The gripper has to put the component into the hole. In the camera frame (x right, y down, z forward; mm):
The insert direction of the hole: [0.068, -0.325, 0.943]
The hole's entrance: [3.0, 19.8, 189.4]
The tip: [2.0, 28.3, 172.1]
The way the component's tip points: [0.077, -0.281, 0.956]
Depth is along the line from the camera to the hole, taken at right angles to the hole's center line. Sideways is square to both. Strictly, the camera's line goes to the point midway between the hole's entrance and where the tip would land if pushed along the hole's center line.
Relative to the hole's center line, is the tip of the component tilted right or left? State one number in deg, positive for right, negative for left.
1

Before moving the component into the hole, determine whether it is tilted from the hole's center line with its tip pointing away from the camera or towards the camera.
Away

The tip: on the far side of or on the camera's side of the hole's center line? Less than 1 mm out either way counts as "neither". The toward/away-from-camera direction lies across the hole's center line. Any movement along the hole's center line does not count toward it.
Far side
